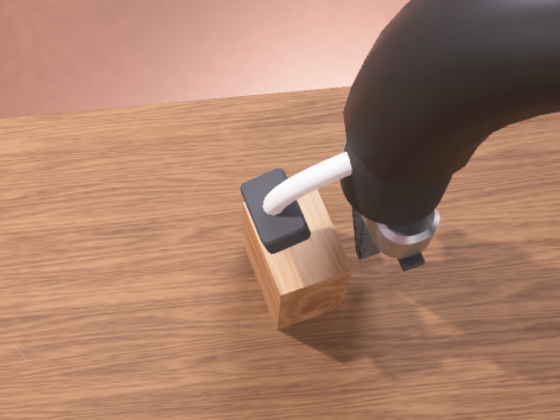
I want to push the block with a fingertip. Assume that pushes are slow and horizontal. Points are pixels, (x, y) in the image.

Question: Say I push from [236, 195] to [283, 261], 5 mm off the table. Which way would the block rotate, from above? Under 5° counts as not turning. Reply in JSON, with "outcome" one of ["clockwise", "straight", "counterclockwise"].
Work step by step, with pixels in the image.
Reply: In the image, it goes mostly down.
The center of mass is at [294, 256]. Projected to the push's height, it's at [292, 273].
The push's line passes through the center of mass.
Pushing down, through the center of mass, slides it with almost no turn.
Answer: {"outcome": "straight"}
